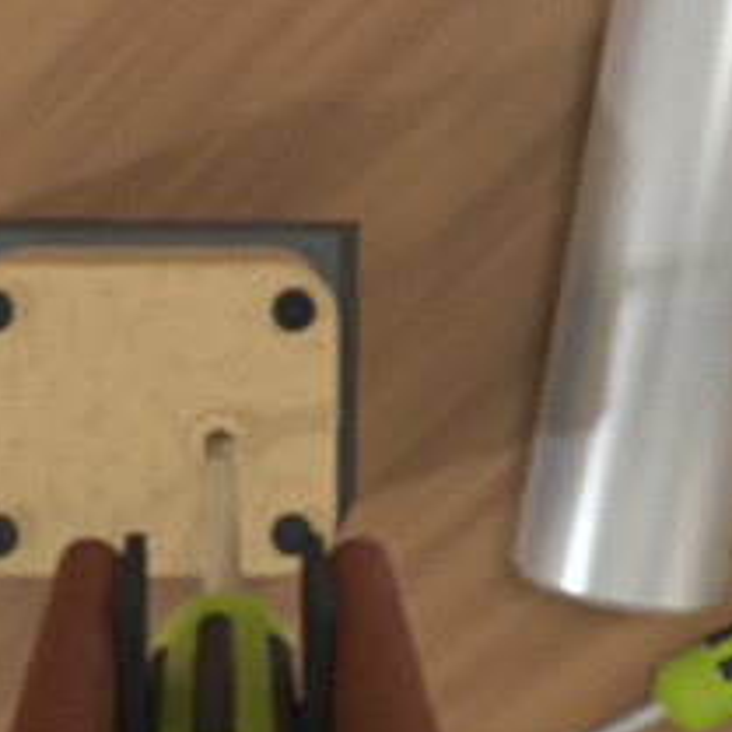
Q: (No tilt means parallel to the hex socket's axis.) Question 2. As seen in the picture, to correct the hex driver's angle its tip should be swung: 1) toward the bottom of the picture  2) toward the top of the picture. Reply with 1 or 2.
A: 1
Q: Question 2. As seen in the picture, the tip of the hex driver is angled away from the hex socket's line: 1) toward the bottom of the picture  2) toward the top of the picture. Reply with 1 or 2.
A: 2
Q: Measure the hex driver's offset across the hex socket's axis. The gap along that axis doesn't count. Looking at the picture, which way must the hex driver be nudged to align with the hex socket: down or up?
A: Up
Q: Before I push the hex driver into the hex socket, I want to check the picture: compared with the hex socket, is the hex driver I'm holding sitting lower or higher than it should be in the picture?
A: lower
